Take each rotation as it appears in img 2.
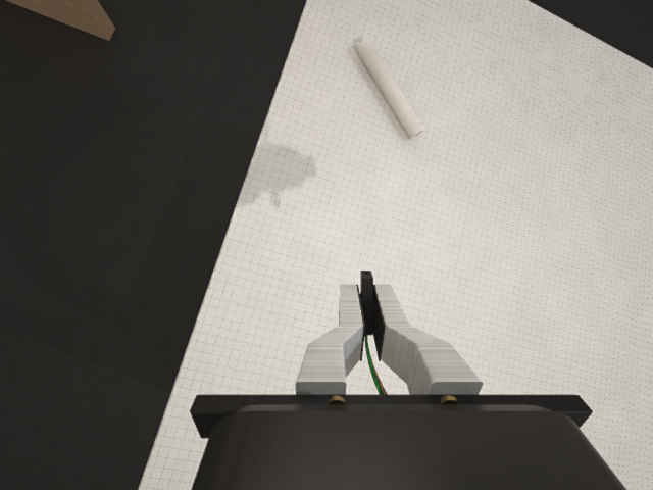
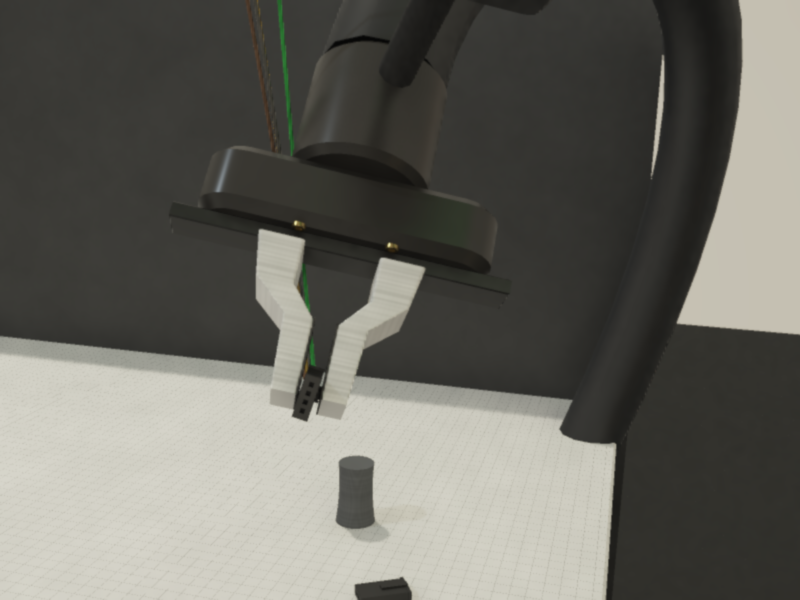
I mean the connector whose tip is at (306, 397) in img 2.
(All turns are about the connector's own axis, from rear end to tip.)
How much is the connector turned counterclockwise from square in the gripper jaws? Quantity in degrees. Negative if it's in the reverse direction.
-6
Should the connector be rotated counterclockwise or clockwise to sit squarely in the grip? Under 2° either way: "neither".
Counterclockwise
